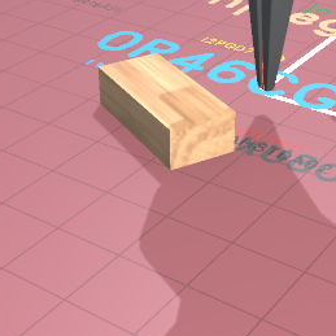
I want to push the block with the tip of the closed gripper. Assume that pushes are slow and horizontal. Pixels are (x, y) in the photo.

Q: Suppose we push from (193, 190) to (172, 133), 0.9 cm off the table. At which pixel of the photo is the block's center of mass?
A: (163, 107)

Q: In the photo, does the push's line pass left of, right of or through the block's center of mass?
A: Through it

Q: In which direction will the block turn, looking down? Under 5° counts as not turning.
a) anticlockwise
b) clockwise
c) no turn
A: c
